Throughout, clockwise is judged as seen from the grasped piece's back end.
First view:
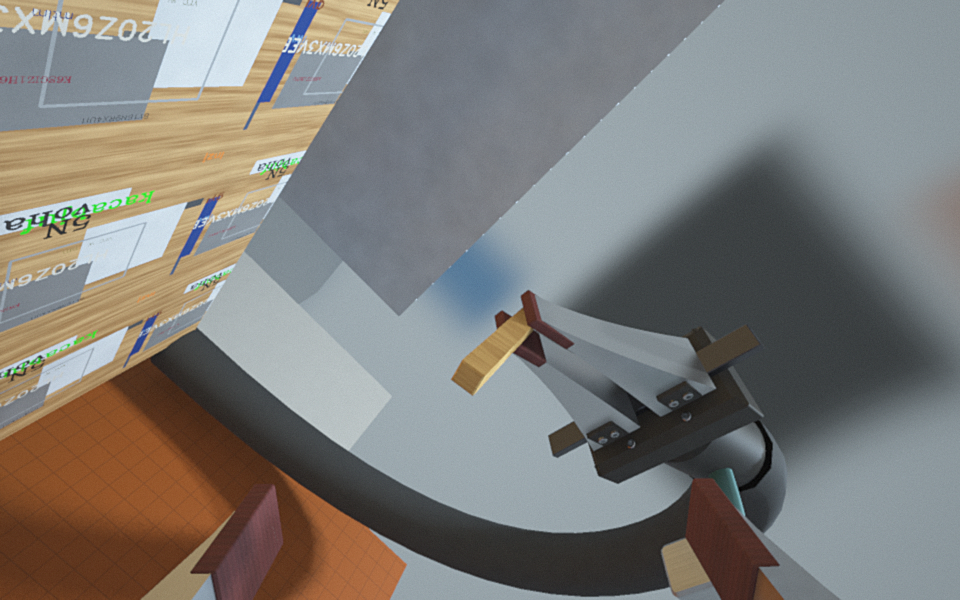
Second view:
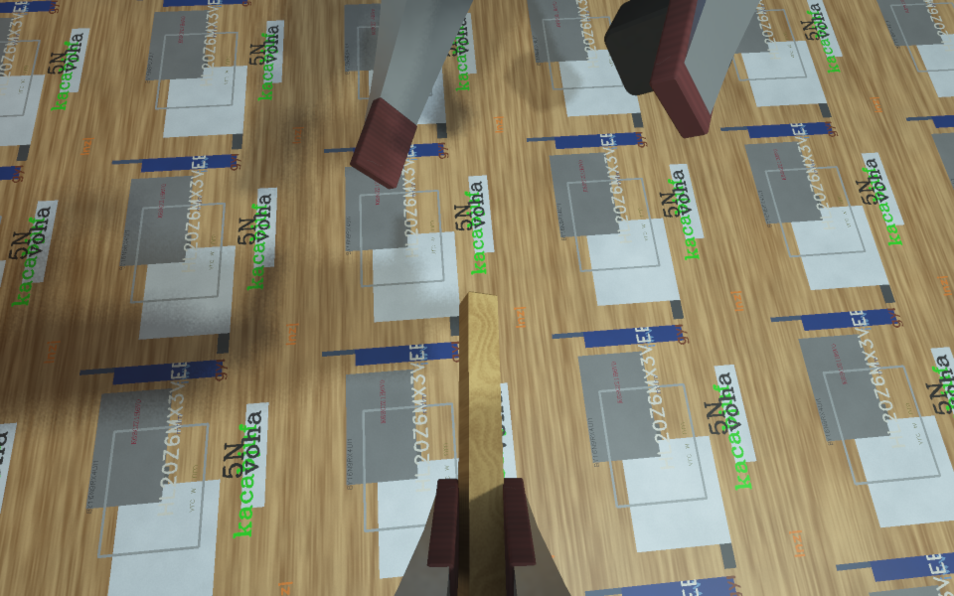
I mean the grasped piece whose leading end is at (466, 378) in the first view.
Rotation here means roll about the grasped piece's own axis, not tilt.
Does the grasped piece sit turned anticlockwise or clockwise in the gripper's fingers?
Clockwise
